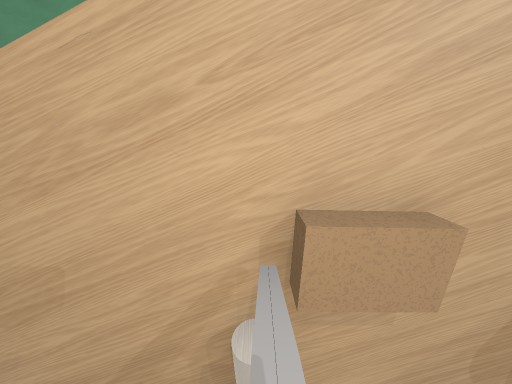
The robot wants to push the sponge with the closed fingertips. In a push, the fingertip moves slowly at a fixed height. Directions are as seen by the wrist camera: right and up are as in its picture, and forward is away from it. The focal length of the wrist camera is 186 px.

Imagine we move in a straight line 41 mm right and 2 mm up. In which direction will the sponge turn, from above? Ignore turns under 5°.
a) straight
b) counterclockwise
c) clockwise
a
